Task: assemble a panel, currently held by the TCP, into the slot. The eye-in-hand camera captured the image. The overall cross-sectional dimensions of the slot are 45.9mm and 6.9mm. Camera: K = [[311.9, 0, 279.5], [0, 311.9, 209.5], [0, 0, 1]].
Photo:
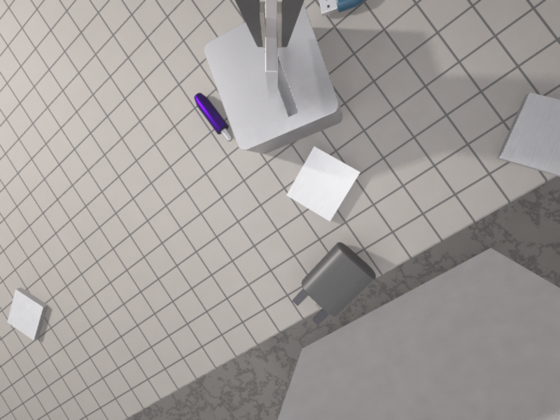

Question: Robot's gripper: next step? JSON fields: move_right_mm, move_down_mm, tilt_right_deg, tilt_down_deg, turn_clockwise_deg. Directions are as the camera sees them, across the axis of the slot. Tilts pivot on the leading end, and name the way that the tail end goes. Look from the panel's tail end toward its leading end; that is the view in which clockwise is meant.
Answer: {"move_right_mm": 1.5, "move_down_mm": 5.9, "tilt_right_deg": -15, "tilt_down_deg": 7, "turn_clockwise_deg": -20}
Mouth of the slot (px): (281, 81)
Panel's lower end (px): (273, 64)
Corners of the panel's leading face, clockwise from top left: (268, 28), (277, 28), (277, 101), (268, 101)
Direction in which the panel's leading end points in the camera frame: [0.00, 0.00, 1.00]
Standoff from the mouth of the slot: 14.2 mm
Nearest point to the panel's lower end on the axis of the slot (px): (275, 74)
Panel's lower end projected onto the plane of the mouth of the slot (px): (279, 72)
